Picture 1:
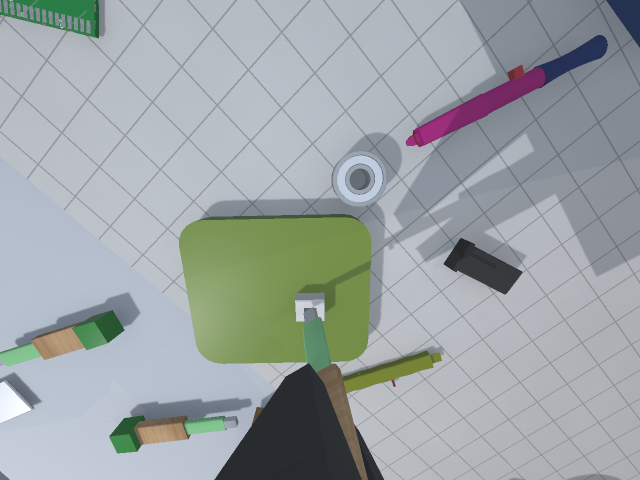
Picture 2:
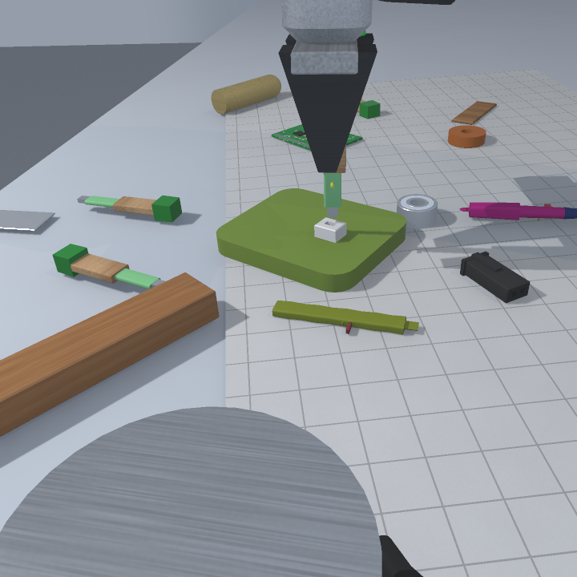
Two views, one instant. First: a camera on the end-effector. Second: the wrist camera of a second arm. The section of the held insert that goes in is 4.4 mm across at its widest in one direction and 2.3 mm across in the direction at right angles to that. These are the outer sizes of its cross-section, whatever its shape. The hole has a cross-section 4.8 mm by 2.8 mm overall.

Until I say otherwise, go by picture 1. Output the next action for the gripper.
Swing the held insert's rear end 10 degrees left and 11 degrees towards the camera, pivoting on its tip. Turn it 31 degrees clockwise, as seen from its rear end. Shift the held insert 1.8 mm away from the camera. Then guide it straight in.

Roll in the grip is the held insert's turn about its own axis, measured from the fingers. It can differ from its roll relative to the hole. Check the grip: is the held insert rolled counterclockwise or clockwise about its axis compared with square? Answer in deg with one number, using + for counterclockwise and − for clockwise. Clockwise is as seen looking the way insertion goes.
-1
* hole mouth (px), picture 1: (310, 311)
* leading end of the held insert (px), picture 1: (310, 311)
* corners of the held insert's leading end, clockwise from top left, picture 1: (304, 312), (313, 306), (315, 310), (307, 315)
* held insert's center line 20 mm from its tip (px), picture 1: (317, 358)
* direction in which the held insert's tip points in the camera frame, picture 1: [-0.15, -0.43, 0.89]
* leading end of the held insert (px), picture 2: (332, 216)
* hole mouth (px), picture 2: (330, 223)
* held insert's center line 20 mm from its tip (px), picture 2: (332, 180)
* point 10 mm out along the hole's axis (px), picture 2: (329, 203)
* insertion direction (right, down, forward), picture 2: [0.05, 0.84, 0.54]
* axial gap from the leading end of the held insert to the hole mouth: 3.0 mm
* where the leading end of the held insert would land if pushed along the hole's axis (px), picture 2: (332, 222)
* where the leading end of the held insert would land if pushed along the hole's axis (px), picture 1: (310, 306)

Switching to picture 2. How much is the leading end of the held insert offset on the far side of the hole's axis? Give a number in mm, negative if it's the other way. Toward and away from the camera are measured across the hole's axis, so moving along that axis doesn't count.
1.4
